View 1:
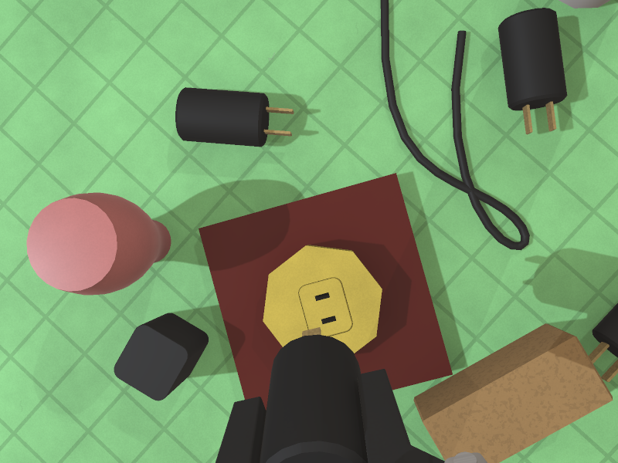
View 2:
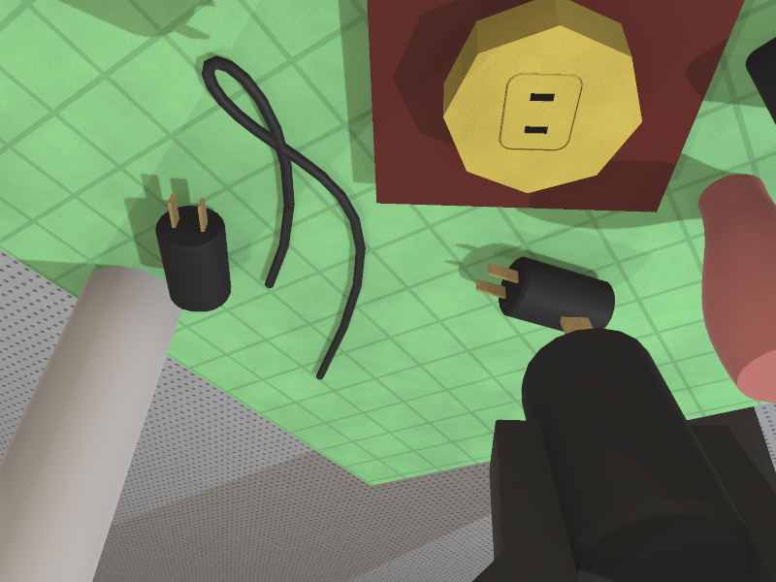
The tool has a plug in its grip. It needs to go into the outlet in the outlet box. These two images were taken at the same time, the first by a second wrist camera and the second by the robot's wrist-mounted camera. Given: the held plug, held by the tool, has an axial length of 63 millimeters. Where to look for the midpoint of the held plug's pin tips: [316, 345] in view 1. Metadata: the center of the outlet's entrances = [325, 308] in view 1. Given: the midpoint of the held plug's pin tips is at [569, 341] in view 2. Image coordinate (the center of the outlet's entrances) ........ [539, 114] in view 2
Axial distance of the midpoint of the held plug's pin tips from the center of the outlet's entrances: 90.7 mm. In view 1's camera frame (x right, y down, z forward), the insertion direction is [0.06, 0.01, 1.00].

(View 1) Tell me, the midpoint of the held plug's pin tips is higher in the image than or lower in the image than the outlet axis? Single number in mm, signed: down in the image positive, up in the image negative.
-0.2

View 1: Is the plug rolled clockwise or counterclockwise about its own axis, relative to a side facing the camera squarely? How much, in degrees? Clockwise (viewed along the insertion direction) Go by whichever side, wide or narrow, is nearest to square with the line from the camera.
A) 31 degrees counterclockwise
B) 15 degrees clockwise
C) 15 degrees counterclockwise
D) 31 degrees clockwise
C

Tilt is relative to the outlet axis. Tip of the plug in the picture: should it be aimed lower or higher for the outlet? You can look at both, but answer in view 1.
lower

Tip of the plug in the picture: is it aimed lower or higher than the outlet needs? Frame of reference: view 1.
higher

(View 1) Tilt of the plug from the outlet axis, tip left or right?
Left

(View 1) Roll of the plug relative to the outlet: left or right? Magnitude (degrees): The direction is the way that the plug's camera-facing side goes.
Right, 1 degree
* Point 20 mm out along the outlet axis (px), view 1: [324, 314]
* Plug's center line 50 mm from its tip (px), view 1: [317, 453]
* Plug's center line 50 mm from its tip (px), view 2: [632, 506]
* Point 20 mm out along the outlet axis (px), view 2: [544, 152]
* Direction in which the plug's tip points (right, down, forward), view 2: [0.02, -0.50, 0.87]
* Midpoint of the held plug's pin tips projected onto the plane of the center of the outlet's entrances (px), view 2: [538, 114]
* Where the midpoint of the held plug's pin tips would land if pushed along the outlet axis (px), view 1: [325, 307]

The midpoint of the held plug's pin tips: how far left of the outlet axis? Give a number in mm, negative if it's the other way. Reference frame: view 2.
0.2
